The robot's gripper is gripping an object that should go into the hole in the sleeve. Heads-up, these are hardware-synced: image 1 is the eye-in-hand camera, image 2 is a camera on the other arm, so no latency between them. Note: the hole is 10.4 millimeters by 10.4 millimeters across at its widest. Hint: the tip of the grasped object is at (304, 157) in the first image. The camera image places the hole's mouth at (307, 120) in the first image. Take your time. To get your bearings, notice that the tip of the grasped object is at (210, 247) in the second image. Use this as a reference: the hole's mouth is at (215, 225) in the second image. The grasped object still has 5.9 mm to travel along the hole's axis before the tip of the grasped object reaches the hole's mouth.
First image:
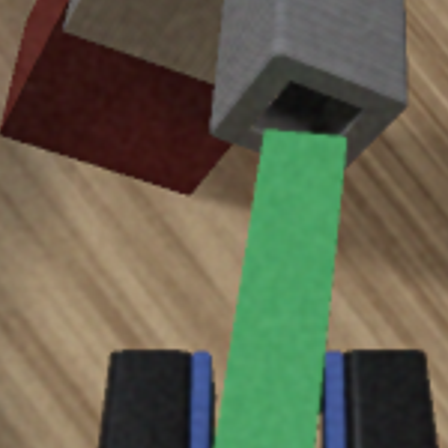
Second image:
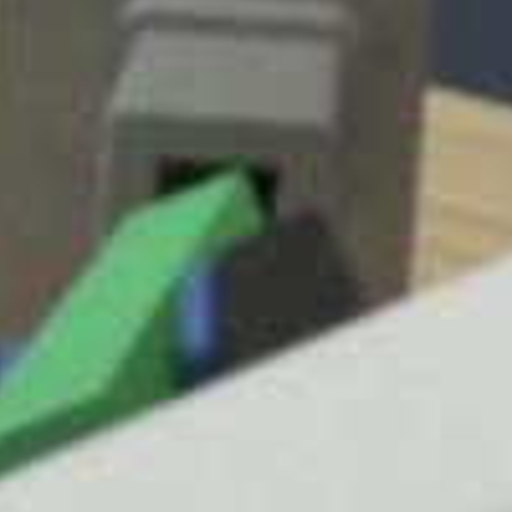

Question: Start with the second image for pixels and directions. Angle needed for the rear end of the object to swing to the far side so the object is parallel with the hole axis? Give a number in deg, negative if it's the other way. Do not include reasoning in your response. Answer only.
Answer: +1

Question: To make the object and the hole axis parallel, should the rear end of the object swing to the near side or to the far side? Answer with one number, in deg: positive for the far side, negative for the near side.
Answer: +1

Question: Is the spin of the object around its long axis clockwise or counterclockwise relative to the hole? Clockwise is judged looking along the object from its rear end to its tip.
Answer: counterclockwise

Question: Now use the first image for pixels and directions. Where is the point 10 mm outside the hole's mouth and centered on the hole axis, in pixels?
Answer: (304, 183)

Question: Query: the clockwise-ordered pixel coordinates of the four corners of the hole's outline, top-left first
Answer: (290, 83), (363, 111), (322, 154), (252, 128)

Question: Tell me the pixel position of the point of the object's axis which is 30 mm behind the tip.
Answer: (278, 363)

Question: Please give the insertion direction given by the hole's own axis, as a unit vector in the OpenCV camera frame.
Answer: [0.05, -0.89, 0.46]

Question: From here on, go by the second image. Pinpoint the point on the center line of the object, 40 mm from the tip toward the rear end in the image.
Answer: (122, 391)

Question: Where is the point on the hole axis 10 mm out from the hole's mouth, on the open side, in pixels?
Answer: (208, 259)

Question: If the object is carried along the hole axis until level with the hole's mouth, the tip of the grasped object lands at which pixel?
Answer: (214, 227)

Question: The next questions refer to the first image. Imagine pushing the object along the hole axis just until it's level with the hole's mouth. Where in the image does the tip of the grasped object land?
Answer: (306, 120)

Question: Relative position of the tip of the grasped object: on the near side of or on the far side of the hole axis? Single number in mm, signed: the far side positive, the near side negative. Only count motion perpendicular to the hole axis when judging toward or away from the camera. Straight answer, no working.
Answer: 0
